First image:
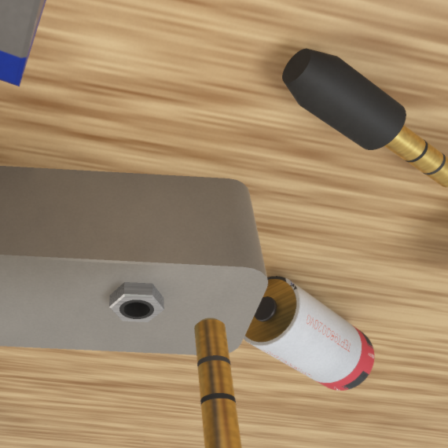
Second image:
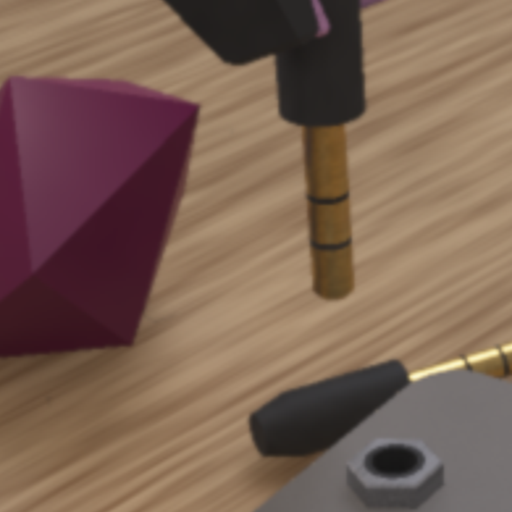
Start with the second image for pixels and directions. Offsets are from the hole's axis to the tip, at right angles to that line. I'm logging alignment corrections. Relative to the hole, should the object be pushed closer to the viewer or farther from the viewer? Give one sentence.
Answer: It should be pushed closer to the viewer.
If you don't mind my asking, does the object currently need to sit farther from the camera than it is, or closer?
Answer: closer
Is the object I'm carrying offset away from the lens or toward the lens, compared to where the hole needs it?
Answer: It's offset away from the lens.
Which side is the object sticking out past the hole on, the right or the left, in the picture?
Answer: left
